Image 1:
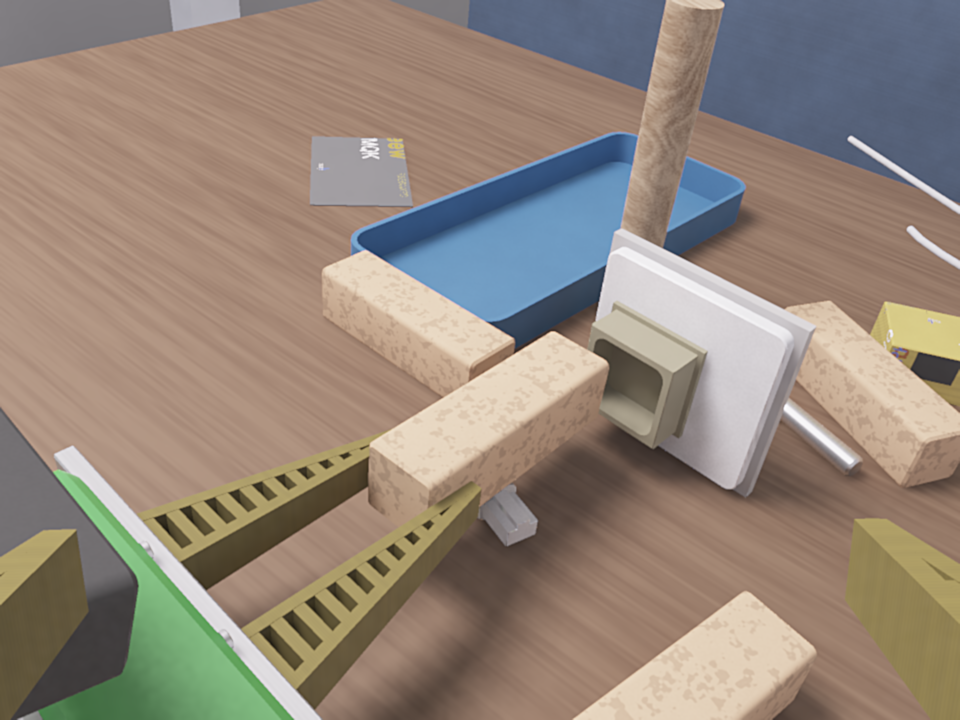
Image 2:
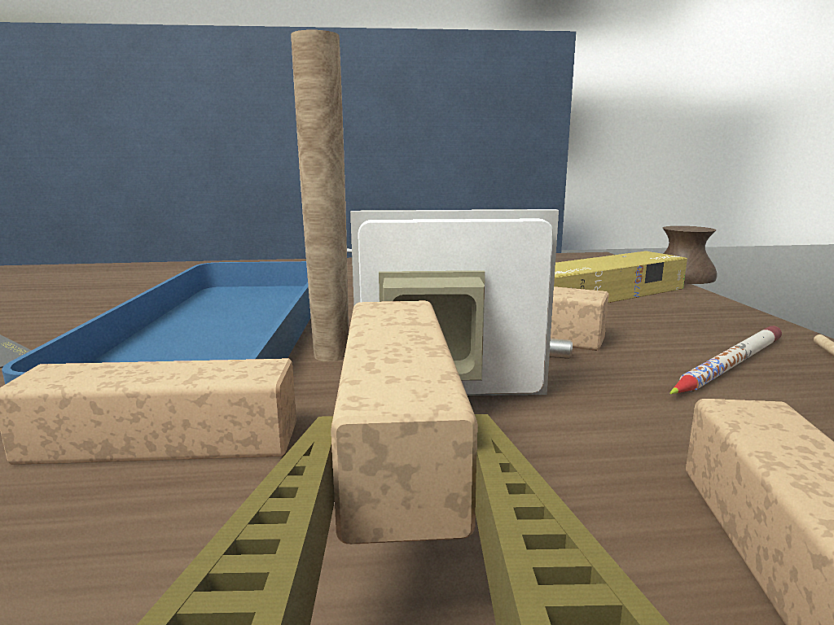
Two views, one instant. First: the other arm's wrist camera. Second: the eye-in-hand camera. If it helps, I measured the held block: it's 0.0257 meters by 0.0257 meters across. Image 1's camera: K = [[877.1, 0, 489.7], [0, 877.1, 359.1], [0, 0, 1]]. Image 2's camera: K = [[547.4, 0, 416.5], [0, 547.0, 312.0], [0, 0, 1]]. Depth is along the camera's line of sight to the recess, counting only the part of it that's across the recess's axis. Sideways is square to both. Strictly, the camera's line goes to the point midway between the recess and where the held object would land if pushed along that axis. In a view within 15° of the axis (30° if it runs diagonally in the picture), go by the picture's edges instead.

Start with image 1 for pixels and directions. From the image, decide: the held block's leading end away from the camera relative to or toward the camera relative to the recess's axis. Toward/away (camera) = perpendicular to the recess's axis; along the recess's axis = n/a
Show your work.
Image 1: tip at (574, 374), recess at (622, 387)
Image 2: tip at (393, 338), recess at (433, 335)
Let g be the gap along the axis, d the offset away from image 1's camera, and s the offset downward in image 1
s ≈ -12.8 mm
In image 1 it looks 11.0 mm out along the axis: 0.72 g + 0.7 d + 0.02 s = 11.0
In image 2 it looks -13.3 mm across the axis (right is positive): -0.67 d + 0.74 s = -13.3
Solving: g = 10.1 mm, d = 5.7 mm
Answer: away
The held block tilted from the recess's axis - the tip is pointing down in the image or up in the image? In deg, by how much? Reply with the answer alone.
up, 2°
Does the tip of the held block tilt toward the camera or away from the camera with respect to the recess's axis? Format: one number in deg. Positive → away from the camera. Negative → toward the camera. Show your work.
If it were straight, the held block would be seen about 48° from end-on
It's seen about 45° from end-on
Its back end leans 48 - 45 = 3° toward the camera, so its tip points away from the camera
Answer: 3
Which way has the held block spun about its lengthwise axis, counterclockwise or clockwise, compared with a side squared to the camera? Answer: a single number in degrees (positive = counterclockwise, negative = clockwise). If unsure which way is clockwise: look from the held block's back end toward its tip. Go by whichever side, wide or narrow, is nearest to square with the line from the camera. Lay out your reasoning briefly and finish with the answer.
Across its tip, its midline runs from (548, 359) to (602, 390)
Square to the camera, that would run from (555, 346) to (594, 402)
So it's rolled about 34° counterclockwise
Answer: 34
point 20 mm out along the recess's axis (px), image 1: (586, 411)
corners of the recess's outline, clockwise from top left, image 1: (596, 334), (665, 374), (647, 439), (583, 398)
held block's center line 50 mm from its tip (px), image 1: (481, 438)
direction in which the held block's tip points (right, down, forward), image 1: [0.65, -0.39, 0.65]
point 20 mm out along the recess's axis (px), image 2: (436, 354)
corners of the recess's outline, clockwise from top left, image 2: (390, 294), (476, 293), (474, 373), (392, 374)
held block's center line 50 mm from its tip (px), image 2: (398, 399)
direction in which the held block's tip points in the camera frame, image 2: [-0.07, -0.25, 0.97]
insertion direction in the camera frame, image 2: [-0.02, -0.27, 0.96]
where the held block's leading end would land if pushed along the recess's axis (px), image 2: (394, 329)
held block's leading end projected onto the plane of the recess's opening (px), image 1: (592, 363)
